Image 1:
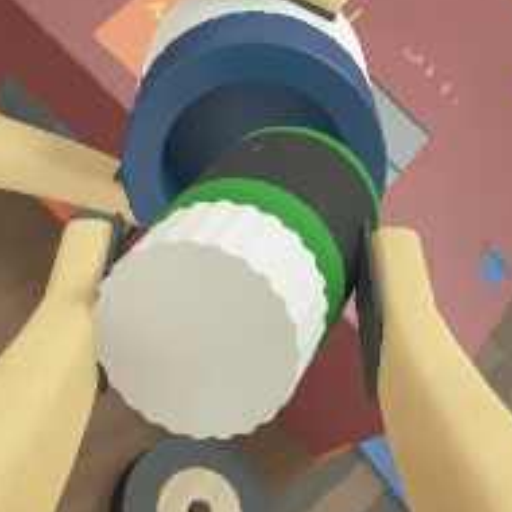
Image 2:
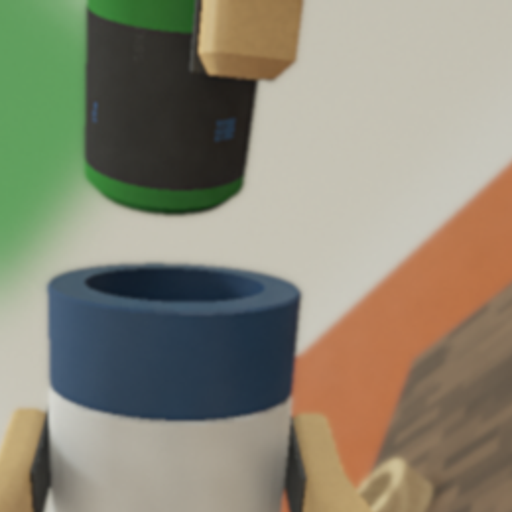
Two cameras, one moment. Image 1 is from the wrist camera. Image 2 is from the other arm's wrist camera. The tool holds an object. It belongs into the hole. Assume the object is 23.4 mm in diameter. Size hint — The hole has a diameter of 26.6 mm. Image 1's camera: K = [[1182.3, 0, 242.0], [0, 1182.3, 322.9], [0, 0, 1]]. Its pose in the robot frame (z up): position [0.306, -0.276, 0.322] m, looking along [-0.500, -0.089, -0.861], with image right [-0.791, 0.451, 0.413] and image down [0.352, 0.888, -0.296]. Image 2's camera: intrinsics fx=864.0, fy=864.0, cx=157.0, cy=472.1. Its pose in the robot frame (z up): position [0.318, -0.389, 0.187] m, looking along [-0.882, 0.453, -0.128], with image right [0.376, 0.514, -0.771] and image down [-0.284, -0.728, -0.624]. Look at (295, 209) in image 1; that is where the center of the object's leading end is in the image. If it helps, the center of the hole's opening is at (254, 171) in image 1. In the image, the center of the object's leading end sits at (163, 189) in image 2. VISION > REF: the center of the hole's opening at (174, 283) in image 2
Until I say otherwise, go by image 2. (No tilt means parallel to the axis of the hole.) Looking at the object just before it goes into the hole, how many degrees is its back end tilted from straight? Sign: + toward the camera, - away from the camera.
+16.2°
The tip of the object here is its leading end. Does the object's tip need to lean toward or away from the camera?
It needs to lean toward the camera.
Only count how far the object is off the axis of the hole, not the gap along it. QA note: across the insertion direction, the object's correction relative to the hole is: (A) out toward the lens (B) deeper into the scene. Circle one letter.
A
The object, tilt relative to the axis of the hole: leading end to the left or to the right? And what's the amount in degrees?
Left, 2.7°
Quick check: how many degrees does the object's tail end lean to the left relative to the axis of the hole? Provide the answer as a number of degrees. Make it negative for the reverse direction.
-2.7
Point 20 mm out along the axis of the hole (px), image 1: (253, 231)
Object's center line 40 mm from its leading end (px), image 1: (198, 336)
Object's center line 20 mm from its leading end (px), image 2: (174, 41)
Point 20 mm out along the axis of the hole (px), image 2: (179, 138)
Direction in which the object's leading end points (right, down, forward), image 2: [-0.07, 0.77, 0.63]
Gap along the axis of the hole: 12.7 mm
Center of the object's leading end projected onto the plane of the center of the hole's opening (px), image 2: (160, 276)
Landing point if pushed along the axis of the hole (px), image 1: (293, 172)
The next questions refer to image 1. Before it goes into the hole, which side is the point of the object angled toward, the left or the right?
It's angled toward the right.
